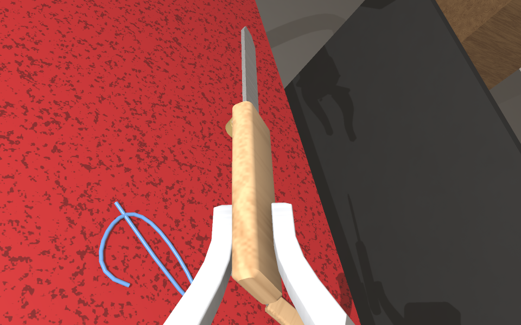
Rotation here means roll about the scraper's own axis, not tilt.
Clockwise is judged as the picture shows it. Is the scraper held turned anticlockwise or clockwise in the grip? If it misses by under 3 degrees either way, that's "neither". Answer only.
Anticlockwise

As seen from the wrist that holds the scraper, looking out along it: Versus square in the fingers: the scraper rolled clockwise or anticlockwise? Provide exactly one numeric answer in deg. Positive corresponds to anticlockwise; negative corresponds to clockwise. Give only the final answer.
24

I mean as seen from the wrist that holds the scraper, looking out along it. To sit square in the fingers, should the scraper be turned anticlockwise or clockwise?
Clockwise

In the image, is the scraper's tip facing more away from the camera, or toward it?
Away
